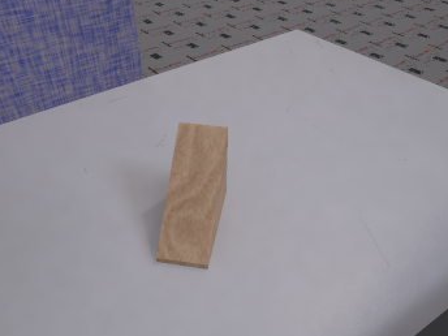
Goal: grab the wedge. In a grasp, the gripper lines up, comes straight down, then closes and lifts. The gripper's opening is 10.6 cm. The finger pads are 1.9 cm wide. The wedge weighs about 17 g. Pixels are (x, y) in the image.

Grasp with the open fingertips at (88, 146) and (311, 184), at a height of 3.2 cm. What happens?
It's held firmly, and lifts cleanly.
